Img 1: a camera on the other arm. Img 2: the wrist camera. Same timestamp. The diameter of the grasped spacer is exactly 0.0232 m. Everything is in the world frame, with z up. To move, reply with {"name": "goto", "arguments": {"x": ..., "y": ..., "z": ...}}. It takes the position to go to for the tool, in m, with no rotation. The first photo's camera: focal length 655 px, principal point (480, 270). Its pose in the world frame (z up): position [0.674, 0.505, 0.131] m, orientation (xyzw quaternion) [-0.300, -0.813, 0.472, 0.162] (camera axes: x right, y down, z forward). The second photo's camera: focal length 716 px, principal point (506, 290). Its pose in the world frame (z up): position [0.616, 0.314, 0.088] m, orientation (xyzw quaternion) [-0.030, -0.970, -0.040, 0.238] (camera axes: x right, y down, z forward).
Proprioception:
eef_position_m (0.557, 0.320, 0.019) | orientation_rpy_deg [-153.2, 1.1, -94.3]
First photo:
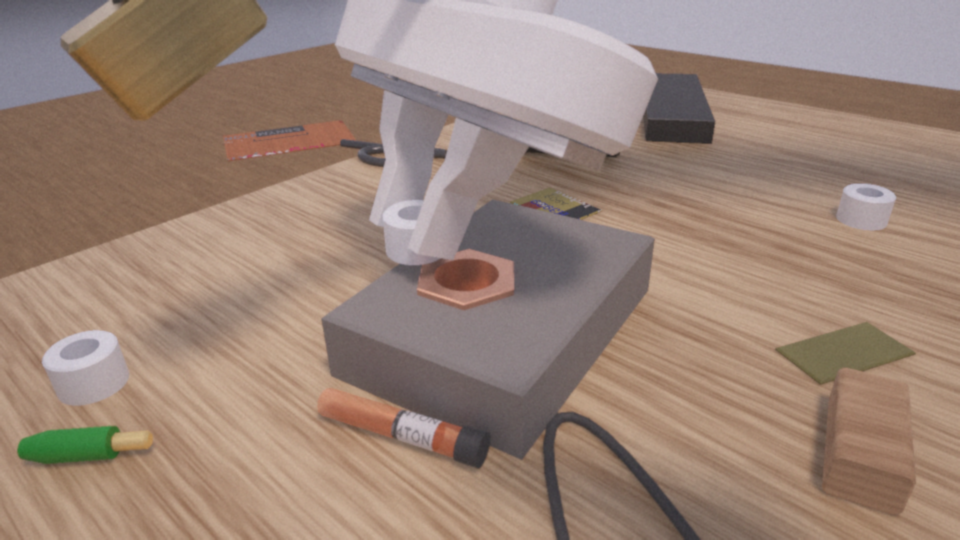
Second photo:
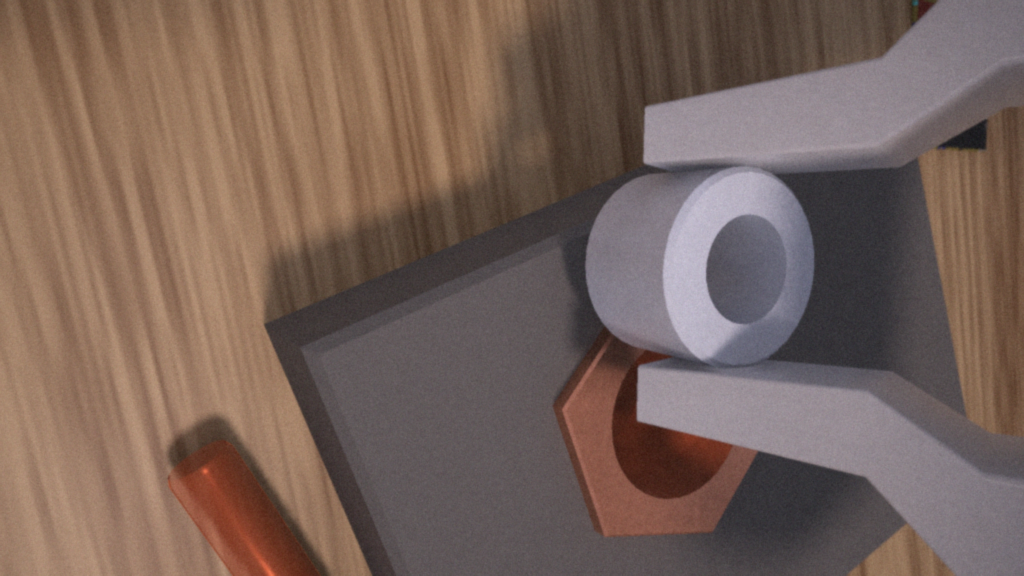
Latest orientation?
[-153.2, 1.1, -94.3]

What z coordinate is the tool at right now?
0.019
